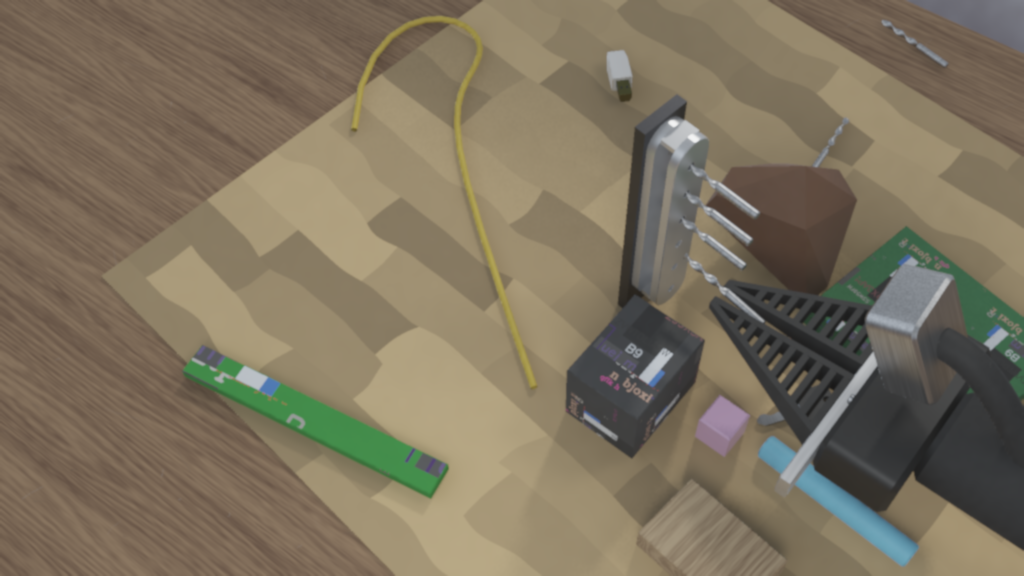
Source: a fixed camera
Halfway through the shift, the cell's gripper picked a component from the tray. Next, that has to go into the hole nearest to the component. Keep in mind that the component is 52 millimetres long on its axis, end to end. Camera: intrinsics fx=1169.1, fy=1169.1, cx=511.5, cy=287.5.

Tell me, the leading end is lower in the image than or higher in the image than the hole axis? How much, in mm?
3 mm lower
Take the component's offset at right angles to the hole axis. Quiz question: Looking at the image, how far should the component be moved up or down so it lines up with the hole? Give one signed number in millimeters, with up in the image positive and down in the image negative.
+3 mm
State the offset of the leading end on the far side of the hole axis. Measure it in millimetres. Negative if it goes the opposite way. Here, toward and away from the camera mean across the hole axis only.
-2
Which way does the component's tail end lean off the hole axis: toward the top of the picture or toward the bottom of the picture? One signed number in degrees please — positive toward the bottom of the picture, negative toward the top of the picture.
3
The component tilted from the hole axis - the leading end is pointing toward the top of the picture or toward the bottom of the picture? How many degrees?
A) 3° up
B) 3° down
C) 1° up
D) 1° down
A
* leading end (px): (684, 255)
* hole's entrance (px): (678, 243)
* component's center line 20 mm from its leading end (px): (714, 281)
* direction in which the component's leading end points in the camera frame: [-0.67, -0.64, 0.38]
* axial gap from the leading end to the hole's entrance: 7 mm
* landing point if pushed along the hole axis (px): (674, 247)
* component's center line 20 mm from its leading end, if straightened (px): (715, 279)
